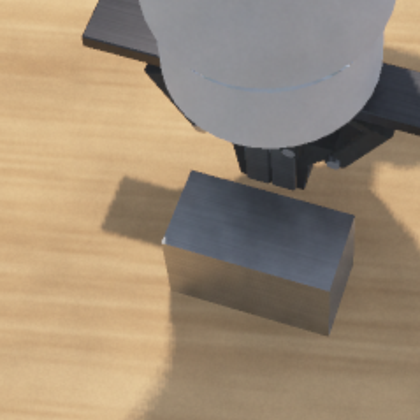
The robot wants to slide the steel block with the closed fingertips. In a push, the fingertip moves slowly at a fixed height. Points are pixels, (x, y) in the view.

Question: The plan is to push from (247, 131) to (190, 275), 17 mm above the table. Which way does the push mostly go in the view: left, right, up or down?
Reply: down

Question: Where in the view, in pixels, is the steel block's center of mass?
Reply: (260, 253)

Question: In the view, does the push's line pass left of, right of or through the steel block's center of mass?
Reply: Left of it

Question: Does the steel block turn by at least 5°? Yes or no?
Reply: Yes
